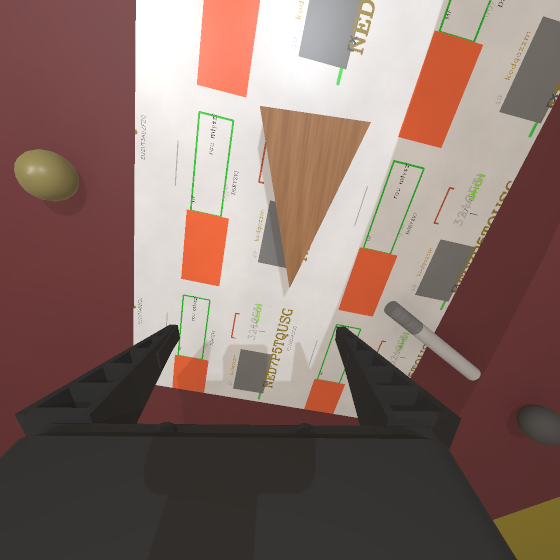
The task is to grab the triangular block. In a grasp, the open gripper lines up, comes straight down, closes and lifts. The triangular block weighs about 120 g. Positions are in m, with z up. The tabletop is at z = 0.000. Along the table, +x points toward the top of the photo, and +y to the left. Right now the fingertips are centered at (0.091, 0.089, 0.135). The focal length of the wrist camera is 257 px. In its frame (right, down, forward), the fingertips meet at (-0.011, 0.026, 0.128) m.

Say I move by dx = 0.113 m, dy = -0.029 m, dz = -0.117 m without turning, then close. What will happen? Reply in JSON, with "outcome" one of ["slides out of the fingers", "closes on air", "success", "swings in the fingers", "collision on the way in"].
{"outcome": "collision on the way in"}

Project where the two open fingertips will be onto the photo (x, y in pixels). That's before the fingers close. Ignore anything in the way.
(252, 116) and (355, 118)

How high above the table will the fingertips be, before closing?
0.017 m

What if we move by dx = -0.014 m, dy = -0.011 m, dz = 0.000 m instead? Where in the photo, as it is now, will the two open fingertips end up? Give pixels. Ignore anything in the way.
(204, 354) and (354, 356)

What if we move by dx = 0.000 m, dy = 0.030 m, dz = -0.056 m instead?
(165, 286) and (276, 288)

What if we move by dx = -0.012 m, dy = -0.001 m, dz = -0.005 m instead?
(187, 345) and (333, 346)

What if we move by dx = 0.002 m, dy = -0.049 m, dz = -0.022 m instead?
(278, 306) and (414, 308)
